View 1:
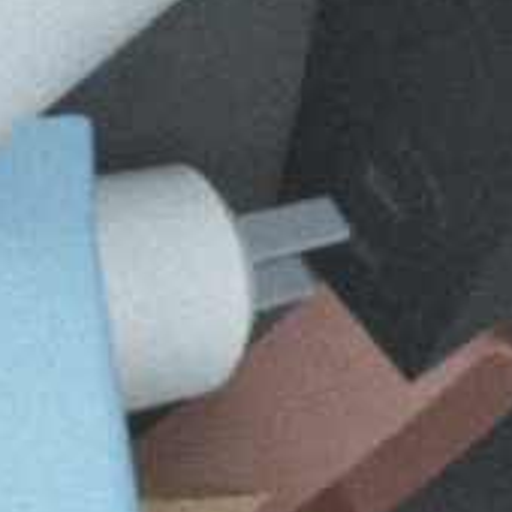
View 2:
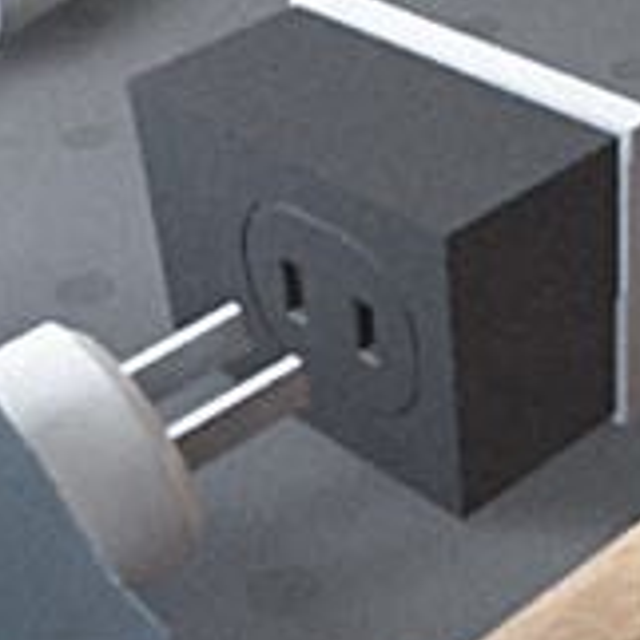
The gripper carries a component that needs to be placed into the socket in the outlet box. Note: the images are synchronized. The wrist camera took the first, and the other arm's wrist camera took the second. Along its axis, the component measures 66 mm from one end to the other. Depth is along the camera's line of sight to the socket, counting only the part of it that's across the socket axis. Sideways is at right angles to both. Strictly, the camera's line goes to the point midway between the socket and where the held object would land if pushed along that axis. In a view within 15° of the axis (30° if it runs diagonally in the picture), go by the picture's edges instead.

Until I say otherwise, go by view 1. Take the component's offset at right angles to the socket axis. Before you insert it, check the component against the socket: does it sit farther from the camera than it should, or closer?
Farther

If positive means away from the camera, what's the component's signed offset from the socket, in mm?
+1.0 mm

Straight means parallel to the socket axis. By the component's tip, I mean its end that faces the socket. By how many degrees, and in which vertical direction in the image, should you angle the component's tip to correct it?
10° up

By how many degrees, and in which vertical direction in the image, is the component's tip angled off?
10° down

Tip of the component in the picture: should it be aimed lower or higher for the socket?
higher
